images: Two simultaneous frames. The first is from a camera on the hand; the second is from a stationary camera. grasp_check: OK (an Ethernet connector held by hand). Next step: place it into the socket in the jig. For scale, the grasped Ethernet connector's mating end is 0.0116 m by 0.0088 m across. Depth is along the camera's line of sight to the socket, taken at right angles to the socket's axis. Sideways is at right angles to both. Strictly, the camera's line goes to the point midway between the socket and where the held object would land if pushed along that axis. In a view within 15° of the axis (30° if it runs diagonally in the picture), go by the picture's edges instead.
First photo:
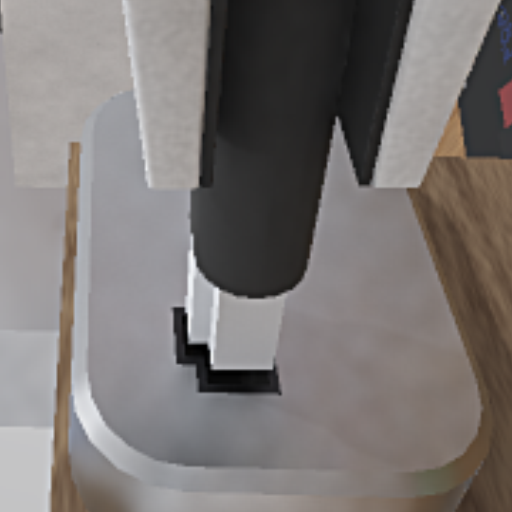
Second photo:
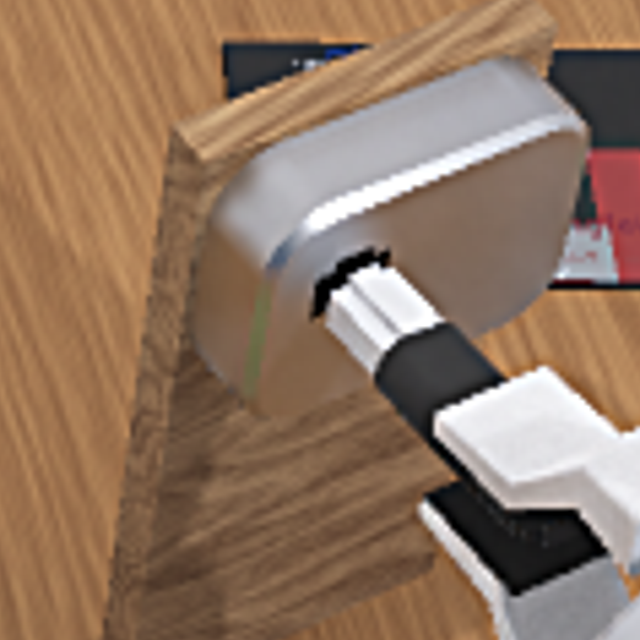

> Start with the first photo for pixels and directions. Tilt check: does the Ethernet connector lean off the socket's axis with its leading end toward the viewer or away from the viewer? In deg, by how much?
Away, 2 degrees
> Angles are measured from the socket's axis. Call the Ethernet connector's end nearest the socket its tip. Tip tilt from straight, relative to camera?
2° away from the camera.
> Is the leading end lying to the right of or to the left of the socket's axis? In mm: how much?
Right, 0.1 mm
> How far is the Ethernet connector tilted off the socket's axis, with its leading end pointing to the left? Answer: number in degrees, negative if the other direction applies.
-3
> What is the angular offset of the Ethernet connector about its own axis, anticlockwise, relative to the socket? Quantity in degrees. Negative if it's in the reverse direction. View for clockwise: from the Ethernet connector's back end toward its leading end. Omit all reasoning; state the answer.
0
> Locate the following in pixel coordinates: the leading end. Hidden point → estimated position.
(236, 325)
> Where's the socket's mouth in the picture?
(232, 337)
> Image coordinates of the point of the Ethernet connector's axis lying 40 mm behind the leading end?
(270, 47)
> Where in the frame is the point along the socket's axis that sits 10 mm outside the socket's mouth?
(244, 281)
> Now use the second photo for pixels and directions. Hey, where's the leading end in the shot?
(358, 295)
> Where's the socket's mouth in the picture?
(350, 284)
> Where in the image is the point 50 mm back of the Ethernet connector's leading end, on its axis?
(551, 502)
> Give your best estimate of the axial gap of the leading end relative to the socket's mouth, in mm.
2.5 mm
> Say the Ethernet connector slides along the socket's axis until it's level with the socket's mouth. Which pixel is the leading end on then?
(349, 284)
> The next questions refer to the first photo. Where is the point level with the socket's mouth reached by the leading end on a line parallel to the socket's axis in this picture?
(233, 338)
